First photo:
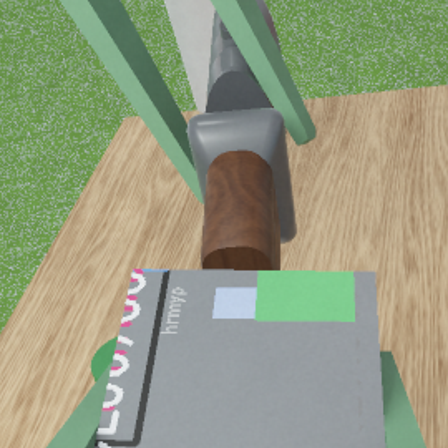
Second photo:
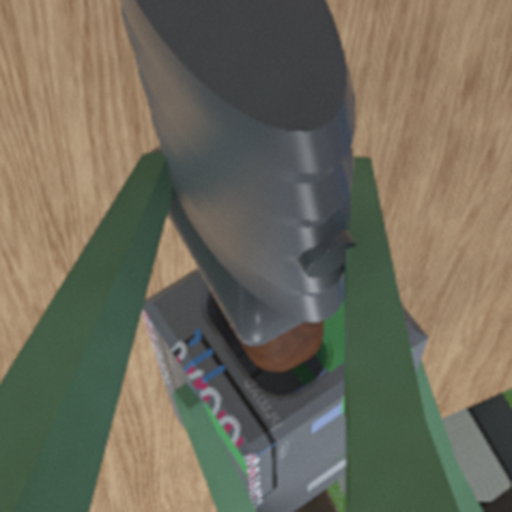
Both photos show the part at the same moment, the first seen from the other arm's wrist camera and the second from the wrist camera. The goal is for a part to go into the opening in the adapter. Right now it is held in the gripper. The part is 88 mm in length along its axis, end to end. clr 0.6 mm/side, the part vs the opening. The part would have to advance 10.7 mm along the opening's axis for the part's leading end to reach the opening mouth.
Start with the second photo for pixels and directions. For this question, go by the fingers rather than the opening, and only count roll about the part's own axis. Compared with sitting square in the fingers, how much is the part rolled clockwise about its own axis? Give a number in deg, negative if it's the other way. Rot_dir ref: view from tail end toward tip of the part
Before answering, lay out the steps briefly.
Across its tip, its midline runs from (231, 323) to (296, 287)
Square in the fingers, that would run from (226, 304) to (301, 306)
So it's rolled about 32° counterclockwise
Answer: -32
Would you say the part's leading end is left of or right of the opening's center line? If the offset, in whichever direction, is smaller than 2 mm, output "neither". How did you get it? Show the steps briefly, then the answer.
Tip at (264, 305), opening at (266, 327)
Gap along the axis ≈ 10.7 mm
Pushed straight in, it lands at (265, 328)
Its miss has a component of 0.9 px left
Scale that way ≈ 5.58 px/mm
Offset = 0.9 / 5.58 = 0.2 mm
Answer: neither
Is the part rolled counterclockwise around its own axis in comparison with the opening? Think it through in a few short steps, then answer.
Across its tip, its midline runs from (231, 323) to (296, 287)
Matched to the opening, that would run from (232, 326) to (295, 285)
So it's rolled about 5° clockwise
Answer: No
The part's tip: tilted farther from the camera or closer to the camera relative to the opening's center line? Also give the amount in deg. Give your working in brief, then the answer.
If it were straight, the part would be seen about 22° from end-on
It's seen about 21° from end-on
Its tail end leans 22 - 21 = 1° closer to the camera, so its tip points farther from the camera
Answer: 1° farther
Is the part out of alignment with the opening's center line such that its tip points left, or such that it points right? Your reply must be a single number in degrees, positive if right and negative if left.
+2
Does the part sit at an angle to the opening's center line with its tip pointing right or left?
Right
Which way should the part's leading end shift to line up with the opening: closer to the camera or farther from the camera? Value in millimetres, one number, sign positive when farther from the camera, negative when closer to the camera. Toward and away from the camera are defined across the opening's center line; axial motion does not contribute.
+0.2
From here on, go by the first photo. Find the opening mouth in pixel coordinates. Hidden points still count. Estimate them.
(239, 335)
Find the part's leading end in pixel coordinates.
(242, 293)
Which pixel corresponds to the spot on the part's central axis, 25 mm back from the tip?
(244, 209)
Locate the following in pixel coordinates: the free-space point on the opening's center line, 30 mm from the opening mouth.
(249, 227)
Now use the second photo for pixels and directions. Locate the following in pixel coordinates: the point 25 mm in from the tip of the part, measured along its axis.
(255, 246)
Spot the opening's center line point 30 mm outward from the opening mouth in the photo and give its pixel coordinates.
(263, 257)
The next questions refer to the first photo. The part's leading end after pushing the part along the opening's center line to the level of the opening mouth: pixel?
(238, 334)
